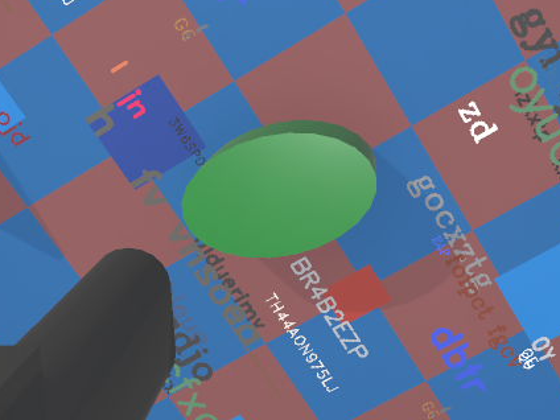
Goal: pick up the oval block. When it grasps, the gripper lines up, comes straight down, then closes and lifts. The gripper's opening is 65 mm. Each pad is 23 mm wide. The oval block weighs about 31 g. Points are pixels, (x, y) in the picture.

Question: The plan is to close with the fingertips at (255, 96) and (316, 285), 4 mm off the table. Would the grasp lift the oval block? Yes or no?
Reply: Yes
